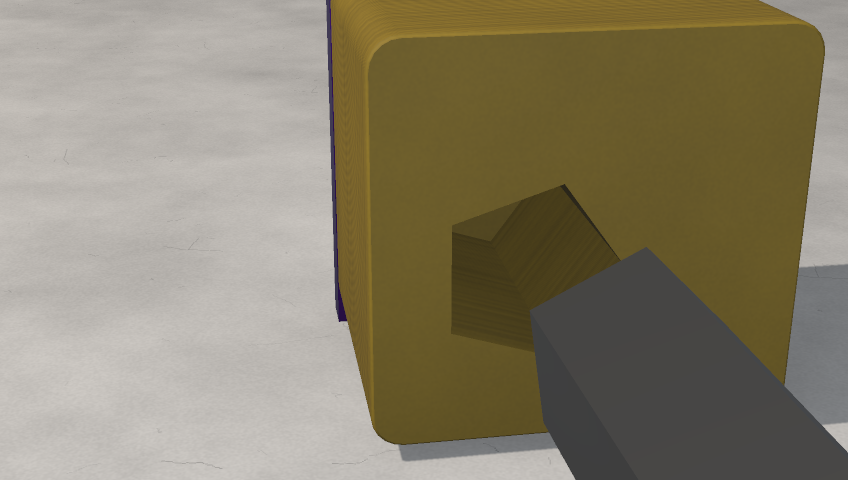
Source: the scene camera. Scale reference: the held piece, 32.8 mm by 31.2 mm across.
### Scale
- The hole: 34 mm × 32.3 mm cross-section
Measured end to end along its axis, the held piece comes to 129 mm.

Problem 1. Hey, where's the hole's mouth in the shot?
[530, 275]
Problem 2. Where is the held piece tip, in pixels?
[619, 344]
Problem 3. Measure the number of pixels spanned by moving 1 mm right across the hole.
5.4
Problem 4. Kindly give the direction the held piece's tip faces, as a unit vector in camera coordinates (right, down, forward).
[-0.20, -0.38, 0.90]
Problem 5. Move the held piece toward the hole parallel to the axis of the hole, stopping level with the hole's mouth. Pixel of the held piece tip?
[569, 271]
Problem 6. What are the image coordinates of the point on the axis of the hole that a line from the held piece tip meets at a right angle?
[575, 348]
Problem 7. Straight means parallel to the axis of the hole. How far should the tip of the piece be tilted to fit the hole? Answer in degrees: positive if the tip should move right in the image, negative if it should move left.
+2°
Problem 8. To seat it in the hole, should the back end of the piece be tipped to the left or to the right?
left
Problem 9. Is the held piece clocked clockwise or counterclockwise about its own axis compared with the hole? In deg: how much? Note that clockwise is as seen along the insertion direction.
9 degrees counterclockwise
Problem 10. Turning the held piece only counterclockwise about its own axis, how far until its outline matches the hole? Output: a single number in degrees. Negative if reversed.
-9
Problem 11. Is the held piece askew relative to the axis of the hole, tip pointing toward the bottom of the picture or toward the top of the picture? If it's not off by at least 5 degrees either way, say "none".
none
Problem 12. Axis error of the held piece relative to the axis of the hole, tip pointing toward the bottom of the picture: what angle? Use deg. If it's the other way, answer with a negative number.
-1
